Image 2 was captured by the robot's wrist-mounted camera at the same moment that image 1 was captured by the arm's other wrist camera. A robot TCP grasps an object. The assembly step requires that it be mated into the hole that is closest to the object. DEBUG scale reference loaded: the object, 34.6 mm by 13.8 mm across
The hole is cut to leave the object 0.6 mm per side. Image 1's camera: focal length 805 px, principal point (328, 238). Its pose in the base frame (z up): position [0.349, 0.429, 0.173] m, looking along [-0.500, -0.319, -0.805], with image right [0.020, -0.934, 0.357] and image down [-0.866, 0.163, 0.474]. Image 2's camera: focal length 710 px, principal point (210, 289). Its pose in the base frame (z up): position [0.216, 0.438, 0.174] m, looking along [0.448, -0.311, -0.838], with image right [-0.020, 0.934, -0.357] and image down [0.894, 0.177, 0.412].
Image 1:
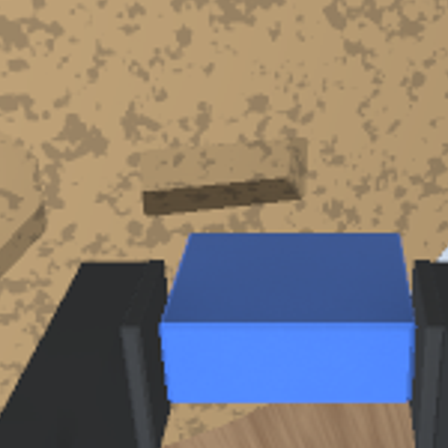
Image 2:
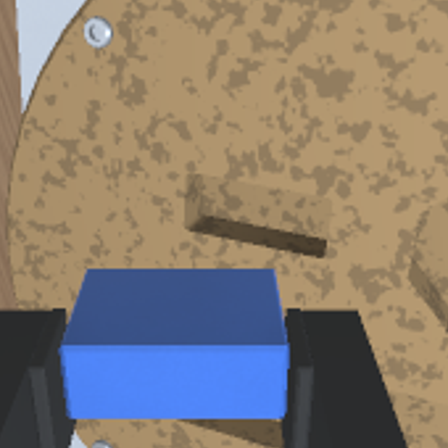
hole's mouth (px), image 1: (227, 176)
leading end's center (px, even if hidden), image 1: (295, 266)
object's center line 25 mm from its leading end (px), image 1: (289, 357)
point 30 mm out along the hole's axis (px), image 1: (269, 244)
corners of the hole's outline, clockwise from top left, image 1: (139, 150), (308, 136), (305, 199), (143, 217)
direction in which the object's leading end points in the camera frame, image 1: [0.00, -0.47, 0.88]
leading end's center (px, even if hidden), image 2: (181, 299)
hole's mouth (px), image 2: (254, 215)
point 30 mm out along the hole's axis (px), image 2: (208, 263)
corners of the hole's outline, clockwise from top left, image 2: (186, 171), (333, 198), (324, 259), (183, 229)
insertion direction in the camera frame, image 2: [0.36, -0.41, 0.84]
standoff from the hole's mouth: 42 mm
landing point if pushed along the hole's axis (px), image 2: (251, 224)
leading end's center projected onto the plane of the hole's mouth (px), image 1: (230, 165)
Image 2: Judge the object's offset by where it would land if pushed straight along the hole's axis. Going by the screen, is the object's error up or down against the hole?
The error is down on the screen.
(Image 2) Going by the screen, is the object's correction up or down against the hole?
The correction is up on the screen.
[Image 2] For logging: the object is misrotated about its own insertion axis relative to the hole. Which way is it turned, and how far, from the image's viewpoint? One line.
counterclockwise 3.5 degrees
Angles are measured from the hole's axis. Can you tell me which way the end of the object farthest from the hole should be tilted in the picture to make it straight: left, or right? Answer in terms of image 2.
Left
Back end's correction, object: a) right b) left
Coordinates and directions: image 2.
b
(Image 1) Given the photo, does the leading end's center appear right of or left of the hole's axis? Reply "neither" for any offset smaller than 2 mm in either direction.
neither
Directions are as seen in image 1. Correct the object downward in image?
Yes
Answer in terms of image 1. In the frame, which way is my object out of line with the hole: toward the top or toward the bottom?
top
